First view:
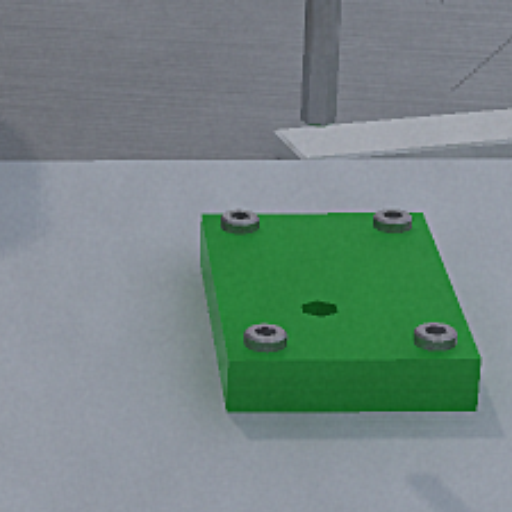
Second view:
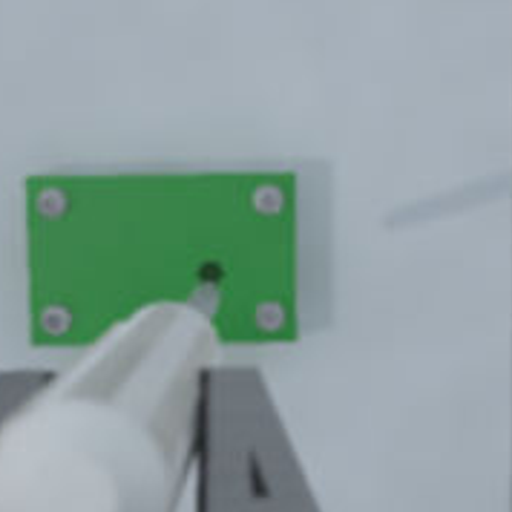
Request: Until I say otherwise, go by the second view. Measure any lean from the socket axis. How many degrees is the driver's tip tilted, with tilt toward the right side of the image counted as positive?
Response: 3°

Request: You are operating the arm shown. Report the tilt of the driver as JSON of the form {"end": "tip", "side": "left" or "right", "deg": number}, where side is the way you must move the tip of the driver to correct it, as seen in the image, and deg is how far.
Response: {"end": "tip", "side": "left", "deg": 3}

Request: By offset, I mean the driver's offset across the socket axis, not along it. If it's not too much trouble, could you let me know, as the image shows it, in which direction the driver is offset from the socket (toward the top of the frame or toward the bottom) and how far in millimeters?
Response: Toward the bottom of the frame, 2 mm

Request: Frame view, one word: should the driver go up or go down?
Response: up

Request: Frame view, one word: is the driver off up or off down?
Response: down
